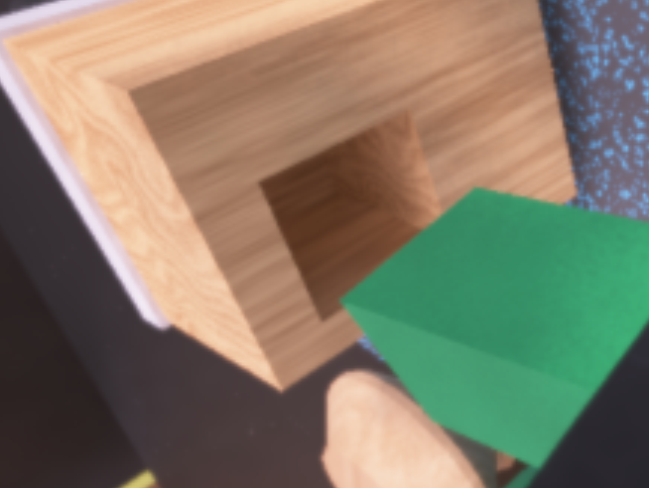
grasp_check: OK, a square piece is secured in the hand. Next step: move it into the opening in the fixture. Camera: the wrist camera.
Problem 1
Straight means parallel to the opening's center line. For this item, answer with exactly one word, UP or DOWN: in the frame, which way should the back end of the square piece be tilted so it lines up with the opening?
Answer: DOWN

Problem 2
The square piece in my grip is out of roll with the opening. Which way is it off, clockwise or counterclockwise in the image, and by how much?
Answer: Counterclockwise, by 9°.

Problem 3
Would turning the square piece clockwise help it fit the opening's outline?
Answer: Yes.

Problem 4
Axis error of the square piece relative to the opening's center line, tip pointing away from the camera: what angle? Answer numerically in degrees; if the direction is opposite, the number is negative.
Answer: 6

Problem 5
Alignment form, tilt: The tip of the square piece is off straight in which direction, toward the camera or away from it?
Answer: The tip is off straight by 6° away from the camera.

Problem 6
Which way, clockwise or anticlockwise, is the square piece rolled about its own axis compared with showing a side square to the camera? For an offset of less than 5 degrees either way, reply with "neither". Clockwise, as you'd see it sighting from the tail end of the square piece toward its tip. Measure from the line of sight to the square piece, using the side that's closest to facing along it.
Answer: clockwise

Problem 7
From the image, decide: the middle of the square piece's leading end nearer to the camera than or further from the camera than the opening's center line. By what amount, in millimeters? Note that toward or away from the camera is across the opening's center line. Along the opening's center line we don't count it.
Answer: 5 mm nearer

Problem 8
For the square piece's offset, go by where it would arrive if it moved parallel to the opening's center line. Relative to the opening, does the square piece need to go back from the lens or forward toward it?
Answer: Back from the lens, 5 mm.

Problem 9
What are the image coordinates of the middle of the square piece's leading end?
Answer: [453, 304]

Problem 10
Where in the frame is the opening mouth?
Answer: [365, 215]

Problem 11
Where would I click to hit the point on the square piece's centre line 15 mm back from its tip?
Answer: [529, 328]

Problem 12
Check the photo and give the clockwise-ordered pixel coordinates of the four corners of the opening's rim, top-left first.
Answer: [258, 182], [409, 109], [450, 241], [321, 322]

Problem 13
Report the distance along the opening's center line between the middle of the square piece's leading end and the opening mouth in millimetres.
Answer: 30 mm

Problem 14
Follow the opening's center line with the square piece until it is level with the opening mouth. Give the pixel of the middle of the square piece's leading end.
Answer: [319, 241]

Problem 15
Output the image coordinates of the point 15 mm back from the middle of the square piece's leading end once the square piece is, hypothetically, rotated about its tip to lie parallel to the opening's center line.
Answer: [533, 341]
